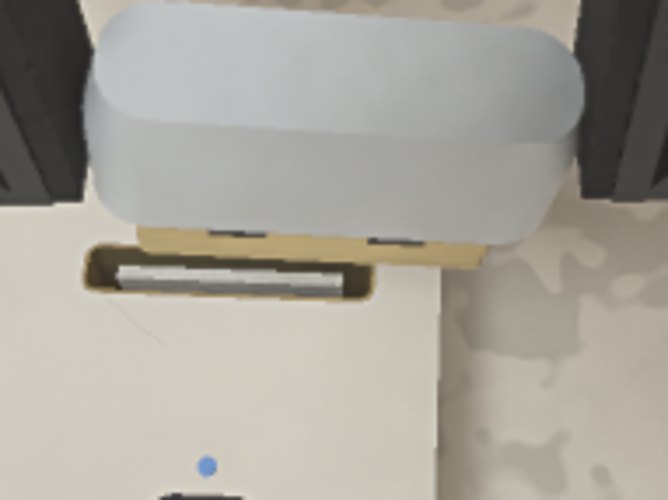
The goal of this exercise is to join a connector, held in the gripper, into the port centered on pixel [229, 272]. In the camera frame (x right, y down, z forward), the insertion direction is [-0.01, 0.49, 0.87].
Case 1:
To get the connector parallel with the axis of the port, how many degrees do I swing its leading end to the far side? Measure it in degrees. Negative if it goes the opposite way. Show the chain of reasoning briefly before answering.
Leading end at (313, 237)
20 mm back along its center line: (333, 130)
If it were straight, that would be at (300, 120)
The difference has a component of 14.3 px to the near side
At about 11.47 px/mm, that's 14.3 / 11.47 = 1.2 mm
Its back end leans asin(1.2 / 20) = 3° that way, so its leading end points to the far side
Final answer: -3
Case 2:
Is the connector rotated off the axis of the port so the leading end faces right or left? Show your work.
Leading end at (313, 237)
20 mm back along its center line: (333, 130)
If it were straight, that would be at (300, 120)
The difference has a component of 30.5 px right
At about 13.36 px/mm, that's 30.5 / 13.36 = 2.3 mm
Its back end leans asin(2.3 / 20) = 7° that way, so its leading end points left
Final answer: left
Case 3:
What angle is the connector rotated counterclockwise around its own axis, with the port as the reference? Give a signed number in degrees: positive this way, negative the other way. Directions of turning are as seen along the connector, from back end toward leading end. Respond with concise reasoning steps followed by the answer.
Across its leading end, its midline runs from (138, 228) to (483, 246)
Matched to the port, that would run from (139, 221) to (483, 253)
So it's rolled about 2° counterclockwise
Final answer: +2
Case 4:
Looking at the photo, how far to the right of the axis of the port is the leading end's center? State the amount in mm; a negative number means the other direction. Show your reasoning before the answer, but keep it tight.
Leading end at (313, 237), port at (229, 272)
Gap along the axis ≈ 25.6 mm
Pushed straight in, it lands at (325, 346)
Its miss has a component of 81.4 px right
Scale that way ≈ 9.48 px/mm
Offset = 81.4 / 9.48 = 8.6 mm
Final answer: +8.6
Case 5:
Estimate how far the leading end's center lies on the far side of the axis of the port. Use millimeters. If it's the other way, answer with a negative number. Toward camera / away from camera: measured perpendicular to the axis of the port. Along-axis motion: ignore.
-10.4
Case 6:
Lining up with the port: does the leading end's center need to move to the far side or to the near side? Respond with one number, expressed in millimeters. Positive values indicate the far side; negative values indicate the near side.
+10.4
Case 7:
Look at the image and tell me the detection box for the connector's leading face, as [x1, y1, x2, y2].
[136, 204, 484, 270]
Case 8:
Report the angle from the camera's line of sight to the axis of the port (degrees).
25 degrees
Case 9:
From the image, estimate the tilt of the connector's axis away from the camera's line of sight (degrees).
24 degrees
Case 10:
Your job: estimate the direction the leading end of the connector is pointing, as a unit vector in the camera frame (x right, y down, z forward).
[-0.13, 0.46, 0.88]
